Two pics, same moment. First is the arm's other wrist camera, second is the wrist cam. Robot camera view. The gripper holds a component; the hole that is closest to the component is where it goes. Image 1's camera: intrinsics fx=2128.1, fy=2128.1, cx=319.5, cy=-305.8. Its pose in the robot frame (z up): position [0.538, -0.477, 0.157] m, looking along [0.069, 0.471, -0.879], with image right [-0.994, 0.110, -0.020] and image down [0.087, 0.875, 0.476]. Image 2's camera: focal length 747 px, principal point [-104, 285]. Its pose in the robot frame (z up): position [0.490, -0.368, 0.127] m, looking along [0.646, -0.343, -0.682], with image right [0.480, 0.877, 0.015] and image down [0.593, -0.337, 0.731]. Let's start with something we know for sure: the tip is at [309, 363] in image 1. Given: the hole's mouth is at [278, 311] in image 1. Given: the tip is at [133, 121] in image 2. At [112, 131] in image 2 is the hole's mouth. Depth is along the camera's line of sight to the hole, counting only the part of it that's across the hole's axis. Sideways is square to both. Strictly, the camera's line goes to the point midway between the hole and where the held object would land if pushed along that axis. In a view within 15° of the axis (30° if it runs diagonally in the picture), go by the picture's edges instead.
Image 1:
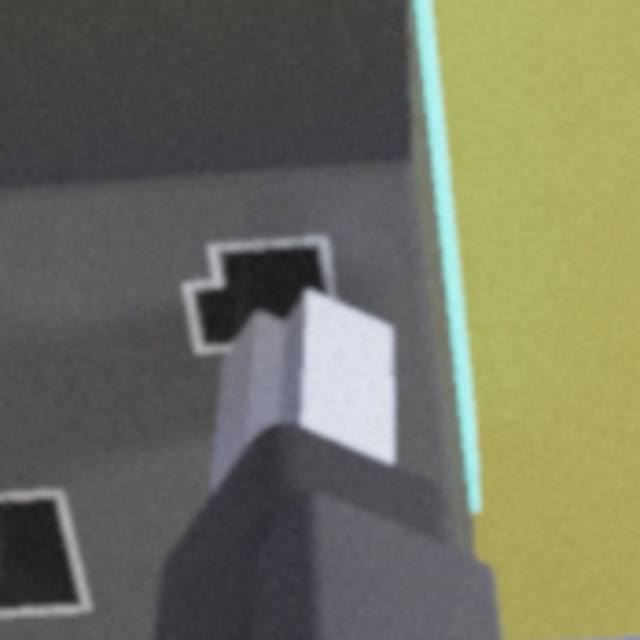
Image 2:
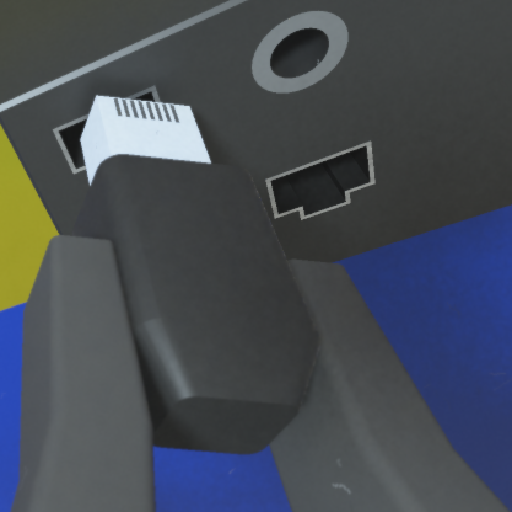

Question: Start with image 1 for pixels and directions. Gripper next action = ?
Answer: Swing the component's back end 3.1° further from the camera, pivoting on its tip. Roll it 34.9° anticlockwise, as seen from its back end. Move the component 2.3 mm to the left and 2.5 mm nearer to the camera. Then push it straight in.
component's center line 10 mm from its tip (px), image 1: [305, 471]
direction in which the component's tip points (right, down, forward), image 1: [0.03, -0.43, 0.90]
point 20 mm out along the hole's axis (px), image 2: [149, 238]
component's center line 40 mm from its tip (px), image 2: [212, 393]
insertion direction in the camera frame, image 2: [-0.01, -0.73, 0.68]
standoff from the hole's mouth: 2.2 mm
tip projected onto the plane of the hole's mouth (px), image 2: [129, 111]
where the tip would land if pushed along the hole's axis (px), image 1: [310, 339]

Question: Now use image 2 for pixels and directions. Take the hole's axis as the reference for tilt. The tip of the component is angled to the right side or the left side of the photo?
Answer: It is angled to the right side.

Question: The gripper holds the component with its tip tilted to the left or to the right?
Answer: The tip is tilted to the right.

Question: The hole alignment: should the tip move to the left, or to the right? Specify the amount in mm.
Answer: left, 2.8 mm

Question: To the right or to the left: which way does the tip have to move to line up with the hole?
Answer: left
